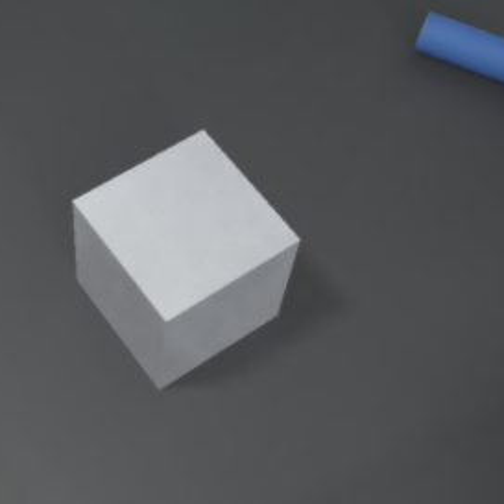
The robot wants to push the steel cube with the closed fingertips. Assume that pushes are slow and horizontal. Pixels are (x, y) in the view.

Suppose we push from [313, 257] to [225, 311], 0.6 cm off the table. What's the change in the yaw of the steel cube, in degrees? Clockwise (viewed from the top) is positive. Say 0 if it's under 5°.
22
